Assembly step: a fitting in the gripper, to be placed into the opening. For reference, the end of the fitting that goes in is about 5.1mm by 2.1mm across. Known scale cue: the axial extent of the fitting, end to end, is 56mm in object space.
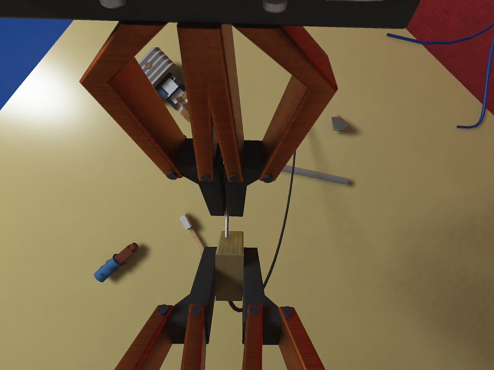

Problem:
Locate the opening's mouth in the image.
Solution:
[227, 235]
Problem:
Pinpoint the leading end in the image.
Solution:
[226, 236]
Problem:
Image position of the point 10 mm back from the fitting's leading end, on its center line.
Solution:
[227, 221]
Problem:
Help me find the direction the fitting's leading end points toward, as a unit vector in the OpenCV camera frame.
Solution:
[-0.03, 1.00, 0.08]
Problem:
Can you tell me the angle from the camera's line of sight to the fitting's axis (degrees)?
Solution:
73
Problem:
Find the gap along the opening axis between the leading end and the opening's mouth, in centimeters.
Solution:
0.05
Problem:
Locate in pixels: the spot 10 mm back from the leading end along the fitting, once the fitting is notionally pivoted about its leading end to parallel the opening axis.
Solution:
[227, 221]
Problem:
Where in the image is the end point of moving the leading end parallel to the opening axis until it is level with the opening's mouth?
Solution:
[226, 237]
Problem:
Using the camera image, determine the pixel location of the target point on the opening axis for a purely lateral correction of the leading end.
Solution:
[227, 234]
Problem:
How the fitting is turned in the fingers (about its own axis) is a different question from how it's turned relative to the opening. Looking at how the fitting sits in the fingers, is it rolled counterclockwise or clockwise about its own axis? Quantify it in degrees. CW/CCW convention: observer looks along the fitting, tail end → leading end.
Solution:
Can't tell exactly from this view: somewhere between 47° clockwise and 11° counterclockwise. A closer look or another angle would help.
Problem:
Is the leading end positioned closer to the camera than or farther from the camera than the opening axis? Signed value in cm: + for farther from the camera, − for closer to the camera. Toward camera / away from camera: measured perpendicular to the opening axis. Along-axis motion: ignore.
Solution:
-0.22
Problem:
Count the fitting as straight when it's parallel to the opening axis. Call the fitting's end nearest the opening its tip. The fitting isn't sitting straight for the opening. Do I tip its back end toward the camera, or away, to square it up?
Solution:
Toward
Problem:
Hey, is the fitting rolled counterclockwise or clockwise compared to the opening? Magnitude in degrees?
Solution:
Hard to tell from this view: probably between 46° clockwise and 12° counterclockwise. A closer look or another angle would help.
